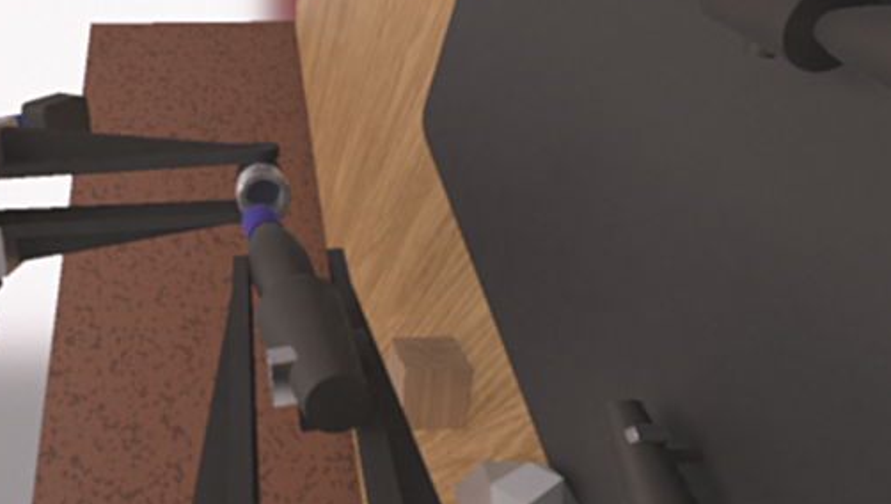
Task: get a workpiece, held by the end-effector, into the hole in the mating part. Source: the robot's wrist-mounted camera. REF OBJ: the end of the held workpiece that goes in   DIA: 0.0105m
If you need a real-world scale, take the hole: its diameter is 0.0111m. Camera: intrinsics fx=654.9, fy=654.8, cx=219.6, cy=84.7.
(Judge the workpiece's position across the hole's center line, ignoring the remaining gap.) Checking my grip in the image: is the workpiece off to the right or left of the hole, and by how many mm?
Left, 2.3 mm

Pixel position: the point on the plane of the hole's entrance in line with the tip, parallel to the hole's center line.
(259, 215)

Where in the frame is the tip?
(260, 220)

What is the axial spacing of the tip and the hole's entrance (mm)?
4.5 mm

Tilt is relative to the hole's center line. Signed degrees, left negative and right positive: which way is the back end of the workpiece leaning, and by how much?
+5°

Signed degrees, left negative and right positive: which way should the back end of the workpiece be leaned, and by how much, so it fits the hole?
-5°

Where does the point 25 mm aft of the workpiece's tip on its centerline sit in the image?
(277, 262)

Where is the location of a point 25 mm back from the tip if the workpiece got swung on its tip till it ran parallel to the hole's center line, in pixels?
(266, 254)

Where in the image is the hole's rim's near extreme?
(260, 179)

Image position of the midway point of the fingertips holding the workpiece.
(288, 261)

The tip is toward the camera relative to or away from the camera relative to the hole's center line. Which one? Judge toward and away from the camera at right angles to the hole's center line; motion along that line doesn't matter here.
away

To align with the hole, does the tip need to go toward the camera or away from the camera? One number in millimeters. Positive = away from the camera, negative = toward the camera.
-4.9

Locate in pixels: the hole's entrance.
(264, 197)

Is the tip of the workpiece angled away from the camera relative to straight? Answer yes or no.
no

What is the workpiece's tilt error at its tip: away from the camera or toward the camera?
The tip is off by 6° toward the camera.
